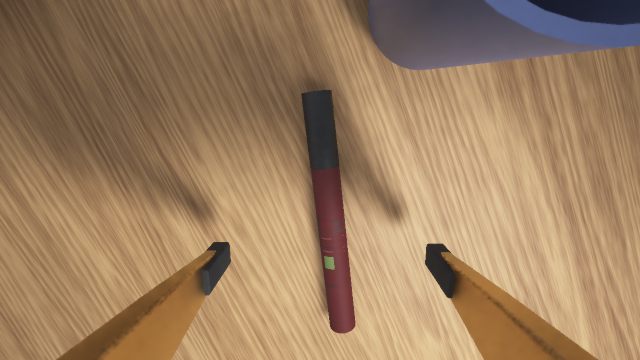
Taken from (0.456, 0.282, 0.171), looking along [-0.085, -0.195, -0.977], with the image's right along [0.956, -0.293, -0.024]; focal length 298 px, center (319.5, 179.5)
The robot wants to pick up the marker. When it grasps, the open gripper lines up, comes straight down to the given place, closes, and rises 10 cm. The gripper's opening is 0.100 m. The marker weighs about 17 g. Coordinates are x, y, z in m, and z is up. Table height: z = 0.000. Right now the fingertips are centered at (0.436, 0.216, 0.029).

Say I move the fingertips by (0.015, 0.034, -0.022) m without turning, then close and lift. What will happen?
It's held firmly, and lifts cleanly.

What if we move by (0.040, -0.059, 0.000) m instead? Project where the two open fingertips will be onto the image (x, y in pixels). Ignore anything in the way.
(337, 328) and (523, 331)

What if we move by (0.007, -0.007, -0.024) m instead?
(257, 241) and (426, 242)

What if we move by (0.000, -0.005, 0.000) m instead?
(234, 262) and (427, 263)

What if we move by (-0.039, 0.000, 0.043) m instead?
(99, 329) and (359, 333)

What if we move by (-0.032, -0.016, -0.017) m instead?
(197, 278) and (367, 279)

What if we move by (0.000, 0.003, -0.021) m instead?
(240, 231) and (412, 232)
